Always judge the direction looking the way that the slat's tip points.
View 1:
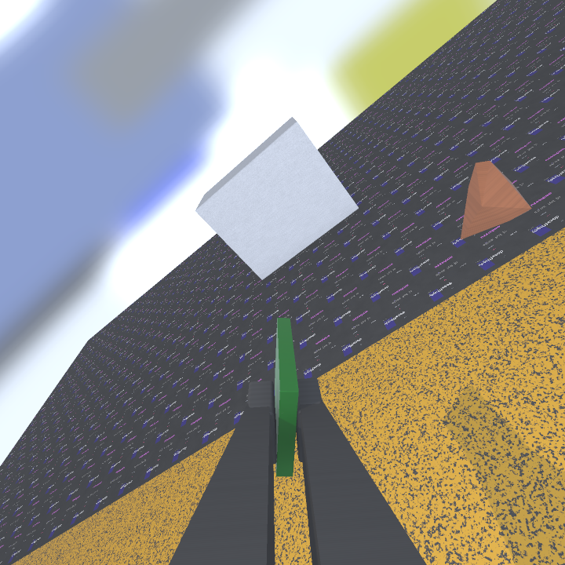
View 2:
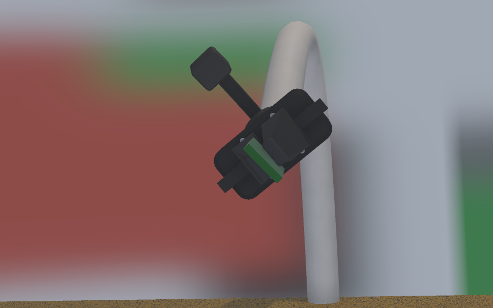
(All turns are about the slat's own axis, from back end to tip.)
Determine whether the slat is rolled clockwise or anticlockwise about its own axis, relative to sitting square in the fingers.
Clockwise
